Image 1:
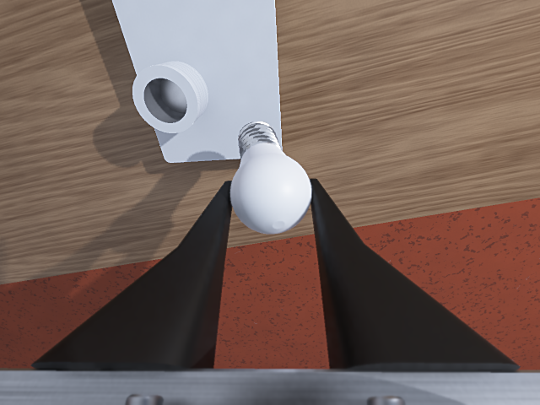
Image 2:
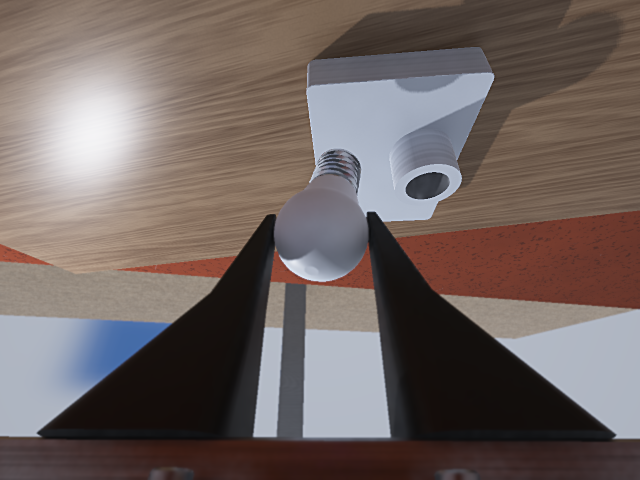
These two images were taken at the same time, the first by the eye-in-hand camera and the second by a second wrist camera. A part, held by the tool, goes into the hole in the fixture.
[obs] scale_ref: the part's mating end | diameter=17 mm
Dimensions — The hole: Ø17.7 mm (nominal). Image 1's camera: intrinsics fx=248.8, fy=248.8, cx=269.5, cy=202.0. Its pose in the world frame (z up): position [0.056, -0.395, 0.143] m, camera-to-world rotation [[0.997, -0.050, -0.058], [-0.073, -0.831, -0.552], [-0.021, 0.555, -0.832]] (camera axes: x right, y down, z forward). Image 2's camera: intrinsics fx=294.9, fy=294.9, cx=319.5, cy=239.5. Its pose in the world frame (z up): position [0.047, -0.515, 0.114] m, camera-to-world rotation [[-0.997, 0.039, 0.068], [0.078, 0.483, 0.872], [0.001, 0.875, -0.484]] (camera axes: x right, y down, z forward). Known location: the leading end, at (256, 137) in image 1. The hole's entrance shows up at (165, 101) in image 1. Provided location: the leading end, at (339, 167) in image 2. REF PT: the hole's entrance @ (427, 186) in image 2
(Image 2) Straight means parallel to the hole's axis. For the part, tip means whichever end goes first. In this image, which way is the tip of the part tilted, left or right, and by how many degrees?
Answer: Right, 7.0 degrees

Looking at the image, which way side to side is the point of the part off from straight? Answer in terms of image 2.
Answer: Right

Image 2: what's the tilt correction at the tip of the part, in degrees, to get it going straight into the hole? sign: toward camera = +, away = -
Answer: +16.1°

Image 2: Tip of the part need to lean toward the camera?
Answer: Yes

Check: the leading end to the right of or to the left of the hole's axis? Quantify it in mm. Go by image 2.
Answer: left, 32 mm

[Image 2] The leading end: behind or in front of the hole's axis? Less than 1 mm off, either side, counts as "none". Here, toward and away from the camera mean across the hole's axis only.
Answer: in front

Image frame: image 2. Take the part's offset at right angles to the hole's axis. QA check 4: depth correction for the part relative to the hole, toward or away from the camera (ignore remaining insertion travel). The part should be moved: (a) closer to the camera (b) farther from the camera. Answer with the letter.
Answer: b
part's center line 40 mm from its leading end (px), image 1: (273, 204)
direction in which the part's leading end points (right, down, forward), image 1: [-0.17, -0.72, 0.67]
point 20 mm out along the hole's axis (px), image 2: (436, 227)
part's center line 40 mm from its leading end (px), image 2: (317, 247)
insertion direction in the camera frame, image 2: [0.00, -0.87, 0.48]
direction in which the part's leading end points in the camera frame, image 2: [0.19, -0.72, 0.66]
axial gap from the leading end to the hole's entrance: 2 mm
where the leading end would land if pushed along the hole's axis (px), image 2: (338, 162)
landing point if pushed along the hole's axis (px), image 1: (257, 135)
